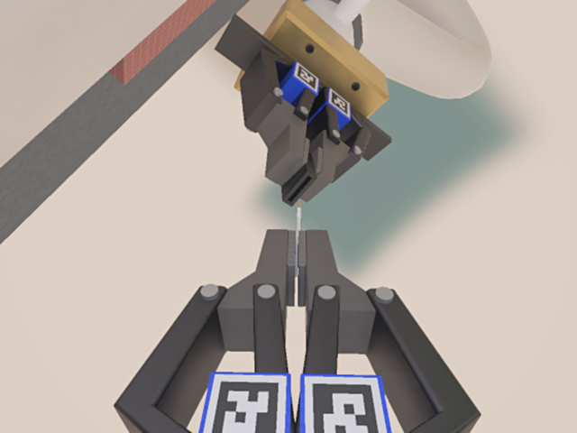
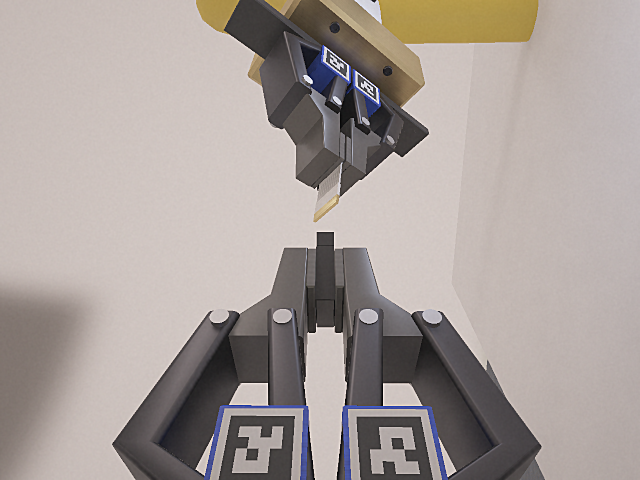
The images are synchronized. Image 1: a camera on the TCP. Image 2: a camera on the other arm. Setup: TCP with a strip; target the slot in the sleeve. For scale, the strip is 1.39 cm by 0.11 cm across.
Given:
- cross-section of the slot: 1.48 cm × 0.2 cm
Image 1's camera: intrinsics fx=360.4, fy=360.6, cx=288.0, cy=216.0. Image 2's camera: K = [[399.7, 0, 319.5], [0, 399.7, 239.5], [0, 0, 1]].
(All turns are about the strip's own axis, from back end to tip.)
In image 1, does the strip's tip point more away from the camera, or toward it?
Away

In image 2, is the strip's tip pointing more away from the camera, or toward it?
Toward

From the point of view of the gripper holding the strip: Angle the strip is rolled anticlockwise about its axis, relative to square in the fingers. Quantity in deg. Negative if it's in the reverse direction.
0
